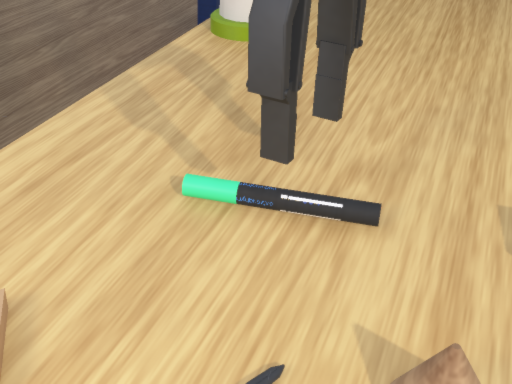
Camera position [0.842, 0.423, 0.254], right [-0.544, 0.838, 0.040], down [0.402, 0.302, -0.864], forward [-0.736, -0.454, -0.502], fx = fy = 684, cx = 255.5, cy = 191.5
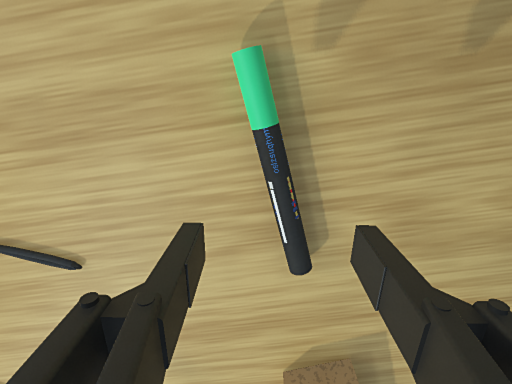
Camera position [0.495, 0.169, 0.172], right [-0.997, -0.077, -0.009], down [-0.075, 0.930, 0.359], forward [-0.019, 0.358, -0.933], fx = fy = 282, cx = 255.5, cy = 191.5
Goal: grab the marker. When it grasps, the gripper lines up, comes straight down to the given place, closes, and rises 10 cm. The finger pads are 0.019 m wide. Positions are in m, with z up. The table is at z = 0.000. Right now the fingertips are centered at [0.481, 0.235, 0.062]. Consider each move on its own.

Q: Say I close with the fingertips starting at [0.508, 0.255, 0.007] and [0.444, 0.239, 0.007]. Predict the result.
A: It's held firmly, and lifts cleanly.

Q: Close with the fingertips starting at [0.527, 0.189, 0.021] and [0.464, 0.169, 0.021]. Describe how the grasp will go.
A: The fingers miss it, and close on air.

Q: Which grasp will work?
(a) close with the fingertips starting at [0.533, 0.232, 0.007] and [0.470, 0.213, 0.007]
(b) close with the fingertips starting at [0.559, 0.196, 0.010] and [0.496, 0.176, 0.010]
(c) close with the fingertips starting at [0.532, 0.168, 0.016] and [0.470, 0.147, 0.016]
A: (a)
